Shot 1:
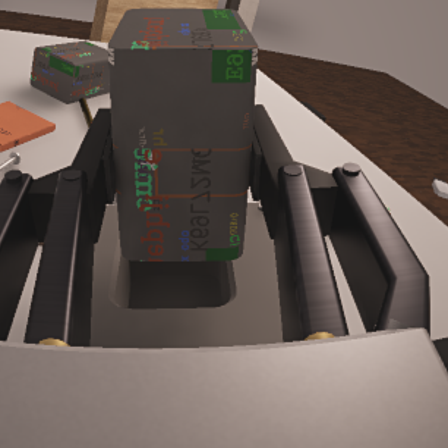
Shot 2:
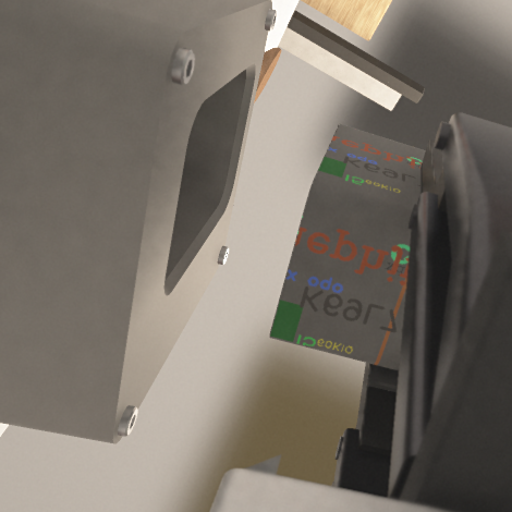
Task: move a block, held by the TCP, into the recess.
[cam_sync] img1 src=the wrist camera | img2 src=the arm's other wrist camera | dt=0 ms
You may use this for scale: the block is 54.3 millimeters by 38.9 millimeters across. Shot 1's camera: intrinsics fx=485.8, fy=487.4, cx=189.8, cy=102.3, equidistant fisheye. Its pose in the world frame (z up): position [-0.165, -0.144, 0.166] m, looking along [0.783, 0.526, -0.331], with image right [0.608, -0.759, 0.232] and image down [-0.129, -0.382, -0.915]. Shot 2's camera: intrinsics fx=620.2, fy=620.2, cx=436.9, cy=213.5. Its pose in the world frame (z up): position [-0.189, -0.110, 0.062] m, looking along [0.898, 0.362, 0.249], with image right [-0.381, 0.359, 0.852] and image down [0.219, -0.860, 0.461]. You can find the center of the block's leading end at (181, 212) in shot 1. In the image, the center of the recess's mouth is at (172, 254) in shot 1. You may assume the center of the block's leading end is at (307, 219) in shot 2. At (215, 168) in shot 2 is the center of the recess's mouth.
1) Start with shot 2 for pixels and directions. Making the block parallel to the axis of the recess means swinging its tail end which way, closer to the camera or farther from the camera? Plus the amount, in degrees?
farther, 1°
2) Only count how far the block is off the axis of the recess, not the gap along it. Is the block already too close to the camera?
Yes
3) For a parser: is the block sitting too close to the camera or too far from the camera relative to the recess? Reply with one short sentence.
It is too close to the camera.
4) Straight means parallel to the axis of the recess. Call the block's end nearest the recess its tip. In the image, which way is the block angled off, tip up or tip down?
Tip up
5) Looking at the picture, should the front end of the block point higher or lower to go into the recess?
lower
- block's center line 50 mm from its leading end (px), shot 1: (181, 77)
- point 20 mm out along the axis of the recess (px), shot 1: (170, 212)
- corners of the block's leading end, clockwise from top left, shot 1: (132, 173), (228, 173), (244, 260), (119, 261)
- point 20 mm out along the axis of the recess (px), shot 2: (295, 188)
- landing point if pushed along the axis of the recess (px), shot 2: (204, 193)
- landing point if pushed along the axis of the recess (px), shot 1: (182, 266)
